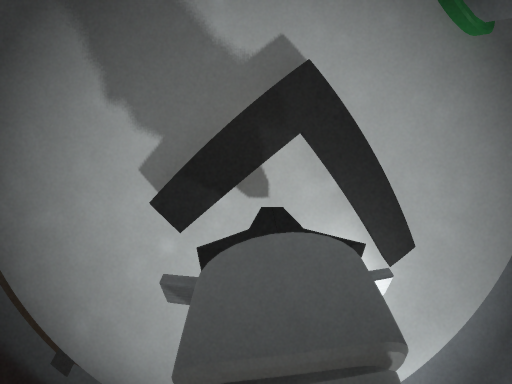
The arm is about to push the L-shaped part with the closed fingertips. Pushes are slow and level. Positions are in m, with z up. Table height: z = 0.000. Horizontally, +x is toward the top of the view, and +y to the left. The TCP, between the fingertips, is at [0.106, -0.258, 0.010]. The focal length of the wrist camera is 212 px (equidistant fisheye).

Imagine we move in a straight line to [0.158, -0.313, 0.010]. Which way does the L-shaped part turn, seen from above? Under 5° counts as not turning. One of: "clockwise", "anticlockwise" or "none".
none
